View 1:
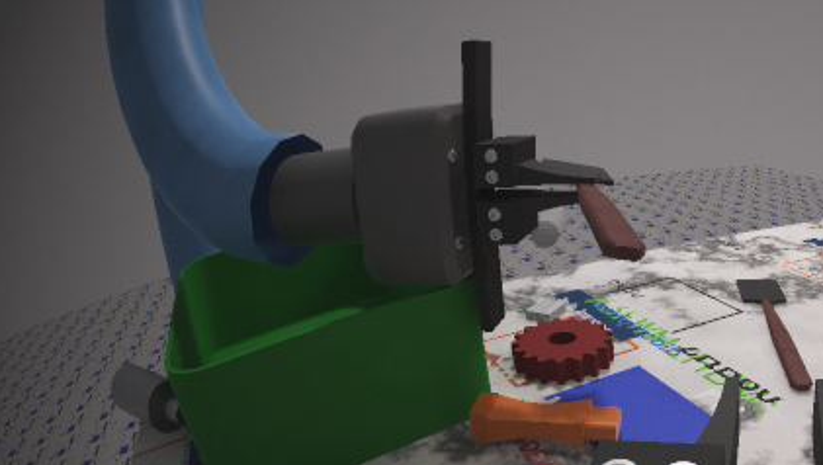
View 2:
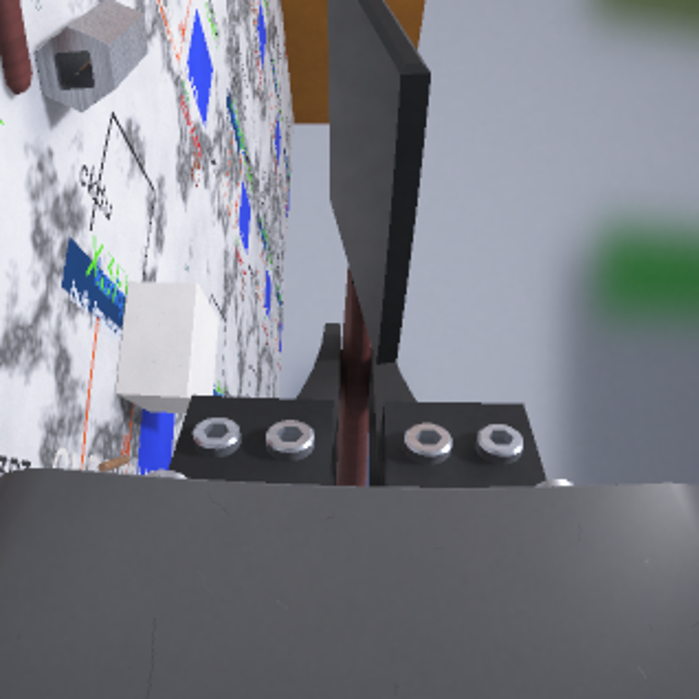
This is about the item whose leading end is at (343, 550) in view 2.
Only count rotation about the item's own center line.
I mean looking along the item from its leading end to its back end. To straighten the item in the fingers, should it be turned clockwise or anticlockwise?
anticlockwise

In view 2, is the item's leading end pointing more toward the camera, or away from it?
away
